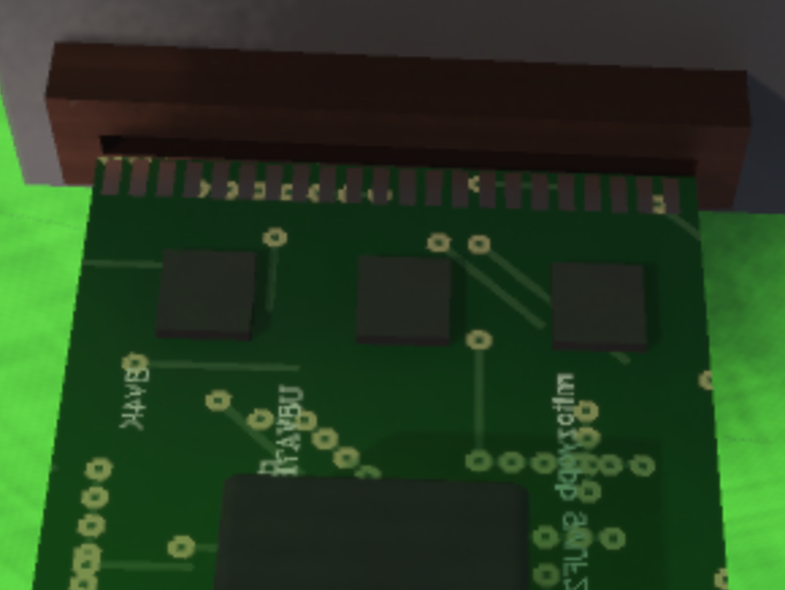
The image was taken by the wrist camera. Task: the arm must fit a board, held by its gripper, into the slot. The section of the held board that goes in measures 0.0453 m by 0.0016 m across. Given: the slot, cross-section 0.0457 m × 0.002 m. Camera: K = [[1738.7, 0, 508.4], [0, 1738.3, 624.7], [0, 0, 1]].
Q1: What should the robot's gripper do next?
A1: It's lined up and straight, so slide it straight in.
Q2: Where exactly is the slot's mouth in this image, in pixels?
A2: x=401, y=156
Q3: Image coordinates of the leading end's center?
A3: x=399, y=172
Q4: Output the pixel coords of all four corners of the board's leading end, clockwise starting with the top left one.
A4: x=102, y=154, x=691, y=175, x=688, y=190, x=105, y=170
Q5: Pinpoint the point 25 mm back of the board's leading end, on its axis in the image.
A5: x=390, y=440
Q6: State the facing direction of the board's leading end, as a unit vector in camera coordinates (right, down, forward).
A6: [-0.01, -0.87, 0.49]
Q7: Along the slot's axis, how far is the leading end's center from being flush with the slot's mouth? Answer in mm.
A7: 1.7 mm
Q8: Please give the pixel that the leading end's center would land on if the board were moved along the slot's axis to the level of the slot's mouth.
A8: x=399, y=156
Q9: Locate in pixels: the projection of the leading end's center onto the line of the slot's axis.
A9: x=400, y=173
